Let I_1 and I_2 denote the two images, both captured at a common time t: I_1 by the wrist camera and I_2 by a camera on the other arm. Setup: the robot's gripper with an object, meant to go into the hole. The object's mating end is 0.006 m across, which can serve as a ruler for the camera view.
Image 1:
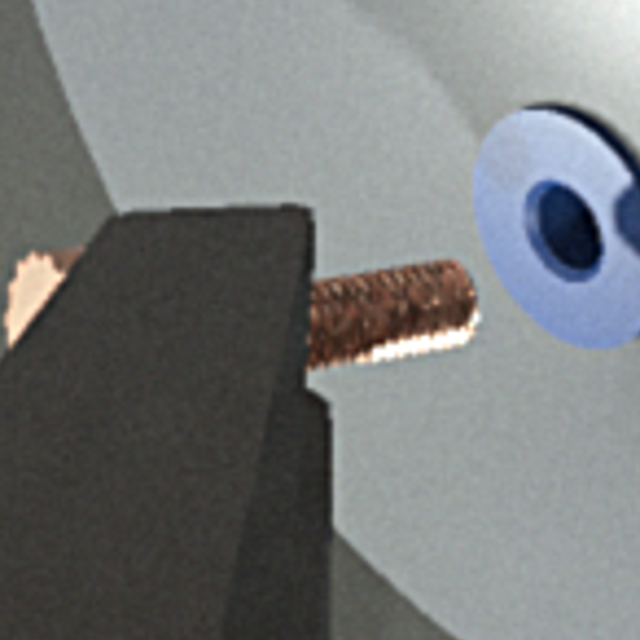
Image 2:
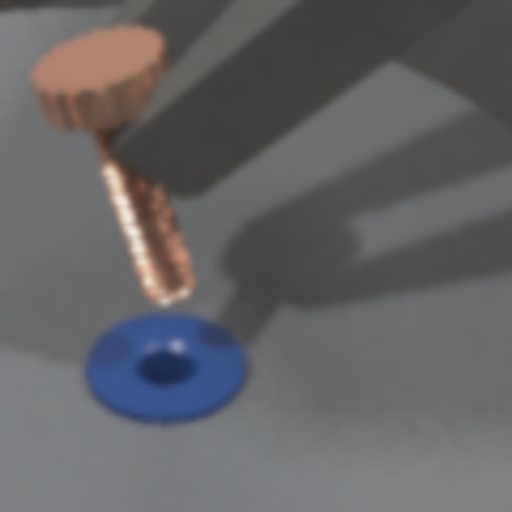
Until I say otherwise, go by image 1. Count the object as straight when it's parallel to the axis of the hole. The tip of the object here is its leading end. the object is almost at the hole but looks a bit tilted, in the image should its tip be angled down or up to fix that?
its tip should be angled up.
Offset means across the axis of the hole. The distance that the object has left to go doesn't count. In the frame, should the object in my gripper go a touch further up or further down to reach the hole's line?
up
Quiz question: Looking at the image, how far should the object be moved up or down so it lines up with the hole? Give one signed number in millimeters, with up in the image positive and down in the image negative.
+0.7 mm
